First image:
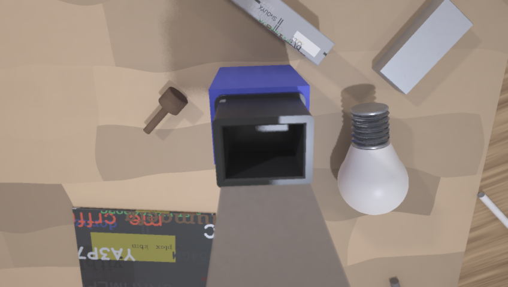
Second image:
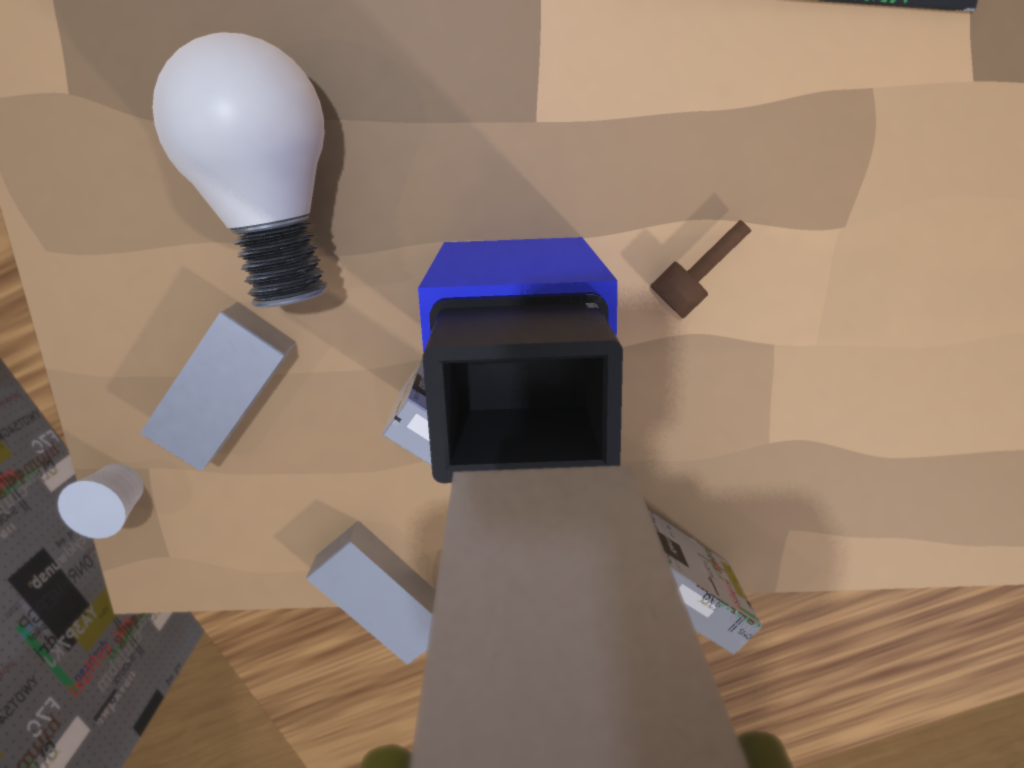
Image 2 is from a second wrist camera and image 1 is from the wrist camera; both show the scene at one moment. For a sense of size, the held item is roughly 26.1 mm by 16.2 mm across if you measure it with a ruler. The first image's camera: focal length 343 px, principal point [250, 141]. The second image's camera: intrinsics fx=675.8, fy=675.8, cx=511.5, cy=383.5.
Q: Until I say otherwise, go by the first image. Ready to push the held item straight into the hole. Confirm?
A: Yes. It's lined up and straight, so push it straight in.
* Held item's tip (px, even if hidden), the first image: [265, 208]
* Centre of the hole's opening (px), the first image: [263, 153]
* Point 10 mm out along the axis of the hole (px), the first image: [265, 162]
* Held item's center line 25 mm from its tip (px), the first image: [272, 265]
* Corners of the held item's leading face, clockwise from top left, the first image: [222, 187], [308, 184], [306, 228], [225, 231]
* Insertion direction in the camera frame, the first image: [-0.01, -0.34, 0.94]
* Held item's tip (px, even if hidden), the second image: [542, 514]
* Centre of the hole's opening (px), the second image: [524, 414]
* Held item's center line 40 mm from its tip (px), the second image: [566, 731]
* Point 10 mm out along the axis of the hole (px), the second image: [526, 433]
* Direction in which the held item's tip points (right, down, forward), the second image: [-0.01, -0.34, 0.94]
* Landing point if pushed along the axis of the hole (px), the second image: [531, 410]
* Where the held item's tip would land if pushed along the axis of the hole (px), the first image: [260, 155]
